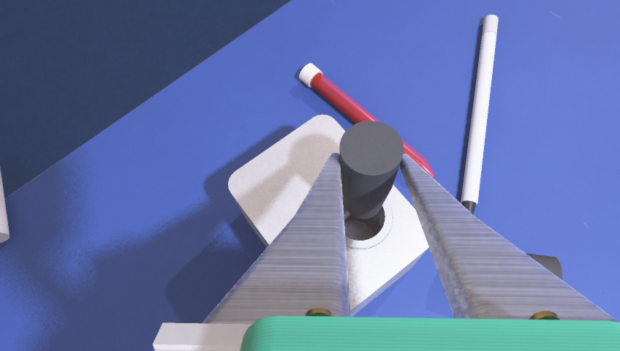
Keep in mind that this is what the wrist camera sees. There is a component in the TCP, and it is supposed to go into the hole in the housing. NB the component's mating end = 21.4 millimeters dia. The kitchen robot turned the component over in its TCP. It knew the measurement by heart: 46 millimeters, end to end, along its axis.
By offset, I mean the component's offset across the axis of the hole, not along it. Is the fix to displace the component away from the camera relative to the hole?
No
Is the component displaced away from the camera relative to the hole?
Yes
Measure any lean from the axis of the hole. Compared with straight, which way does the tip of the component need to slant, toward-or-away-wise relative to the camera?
Away from the camera
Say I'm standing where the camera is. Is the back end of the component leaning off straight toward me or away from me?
Away
